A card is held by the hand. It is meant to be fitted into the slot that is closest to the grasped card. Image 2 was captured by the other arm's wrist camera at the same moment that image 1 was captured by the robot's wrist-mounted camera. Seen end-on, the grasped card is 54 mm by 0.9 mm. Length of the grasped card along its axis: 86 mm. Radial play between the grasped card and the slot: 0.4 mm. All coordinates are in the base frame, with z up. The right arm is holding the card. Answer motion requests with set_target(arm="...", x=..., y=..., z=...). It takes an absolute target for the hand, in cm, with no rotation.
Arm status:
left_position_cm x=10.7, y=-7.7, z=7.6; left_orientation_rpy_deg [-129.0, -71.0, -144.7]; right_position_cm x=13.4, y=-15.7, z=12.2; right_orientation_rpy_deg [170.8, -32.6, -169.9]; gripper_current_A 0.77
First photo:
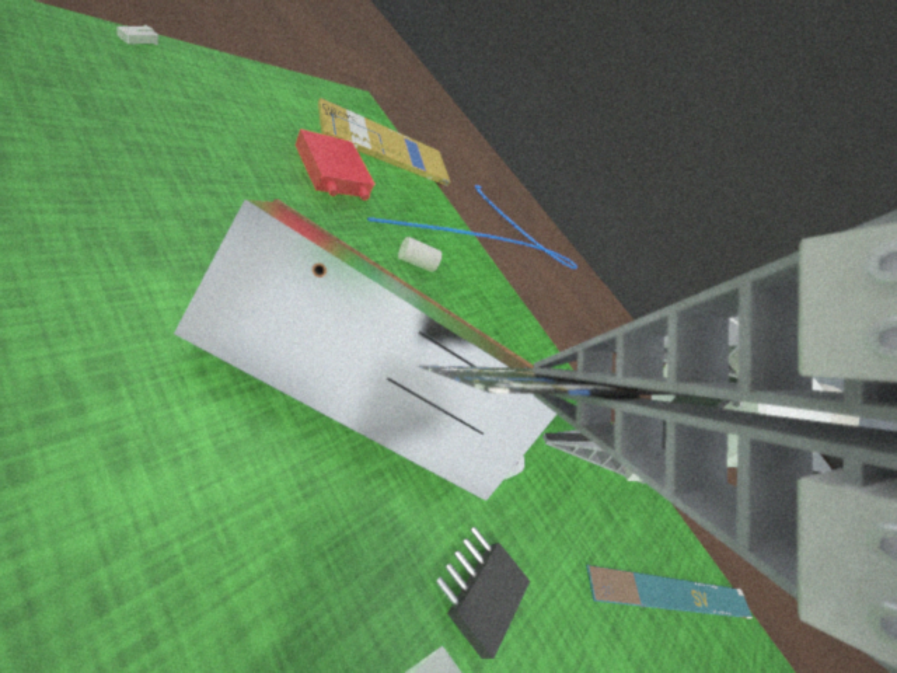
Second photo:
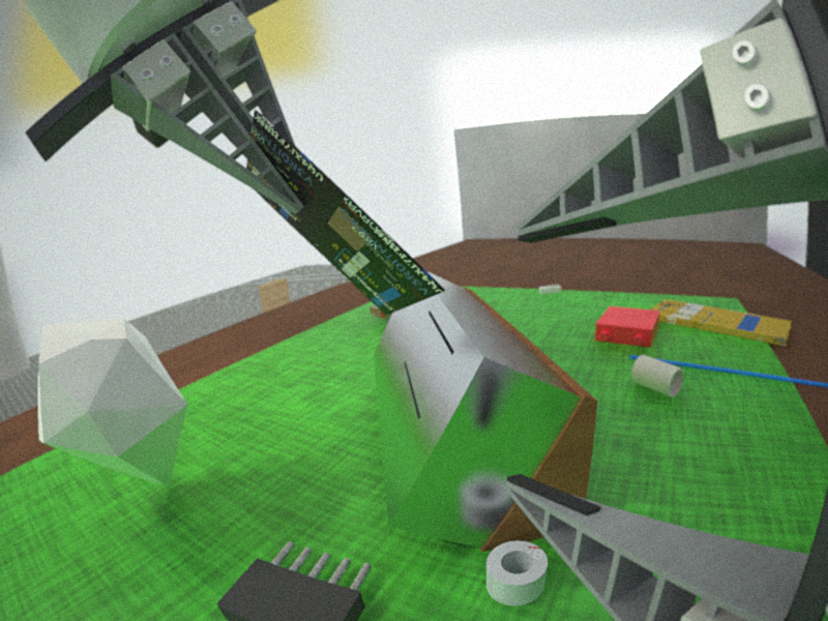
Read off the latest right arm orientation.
[170.8, -32.6, -169.9]

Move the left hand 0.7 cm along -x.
set_target(arm="left", x=10.0, y=-7.7, z=7.6)
